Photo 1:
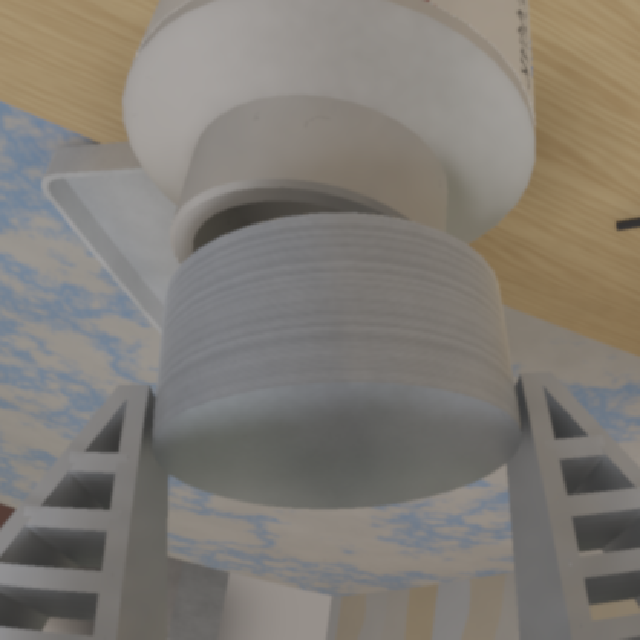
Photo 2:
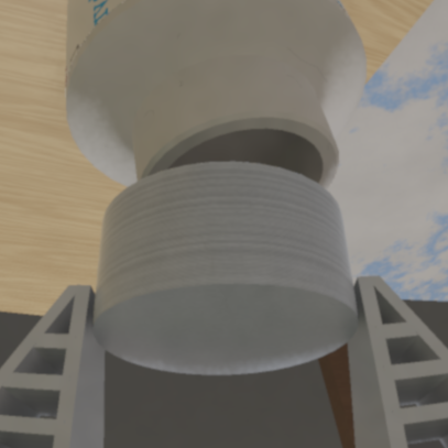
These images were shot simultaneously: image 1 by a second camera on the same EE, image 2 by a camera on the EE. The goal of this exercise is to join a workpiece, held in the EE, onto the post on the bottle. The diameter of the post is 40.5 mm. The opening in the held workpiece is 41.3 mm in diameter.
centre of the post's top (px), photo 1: (303, 268)
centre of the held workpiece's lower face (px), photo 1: (332, 312)
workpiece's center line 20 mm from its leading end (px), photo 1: (336, 448)
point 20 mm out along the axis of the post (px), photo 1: (280, 393)
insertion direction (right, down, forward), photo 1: [0.13, -0.78, 0.61]
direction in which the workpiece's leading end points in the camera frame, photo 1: [-0.03, -0.77, 0.63]
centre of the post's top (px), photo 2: (242, 186)
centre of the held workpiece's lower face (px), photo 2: (222, 232)
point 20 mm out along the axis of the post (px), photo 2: (264, 275)
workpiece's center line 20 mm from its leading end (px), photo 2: (225, 330)
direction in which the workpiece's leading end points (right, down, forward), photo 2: [-0.03, -0.77, 0.63]
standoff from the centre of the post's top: 8.1 mm
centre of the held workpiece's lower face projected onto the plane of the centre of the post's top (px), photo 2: (215, 198)
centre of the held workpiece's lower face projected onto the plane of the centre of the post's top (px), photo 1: (340, 262)
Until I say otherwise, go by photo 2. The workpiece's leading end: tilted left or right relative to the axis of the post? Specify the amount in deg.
right, 9°
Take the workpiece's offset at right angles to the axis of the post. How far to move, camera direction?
2.1 mm toward the camera.
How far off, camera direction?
2.1 mm too far from the camera.
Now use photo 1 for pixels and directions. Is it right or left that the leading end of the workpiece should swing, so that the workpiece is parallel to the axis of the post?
right
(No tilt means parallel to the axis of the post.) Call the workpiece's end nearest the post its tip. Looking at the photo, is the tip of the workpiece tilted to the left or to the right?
To the left.
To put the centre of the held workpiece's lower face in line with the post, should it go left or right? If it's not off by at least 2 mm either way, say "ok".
left
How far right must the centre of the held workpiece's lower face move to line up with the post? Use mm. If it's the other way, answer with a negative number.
-5.1
